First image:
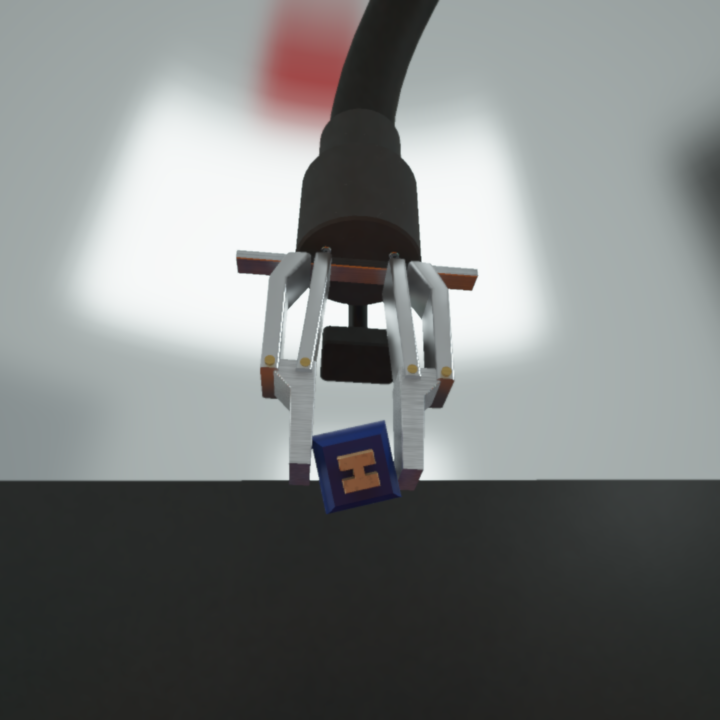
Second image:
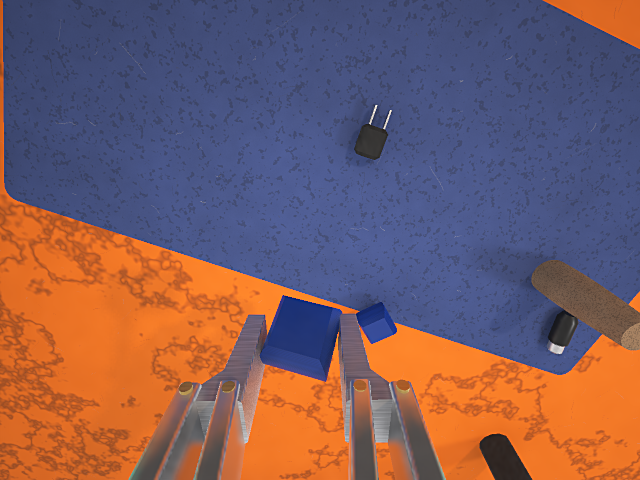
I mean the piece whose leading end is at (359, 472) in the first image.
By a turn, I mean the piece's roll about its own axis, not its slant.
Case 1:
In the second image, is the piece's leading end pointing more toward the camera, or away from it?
away

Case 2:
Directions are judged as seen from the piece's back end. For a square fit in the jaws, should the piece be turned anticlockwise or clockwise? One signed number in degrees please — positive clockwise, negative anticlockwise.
-16
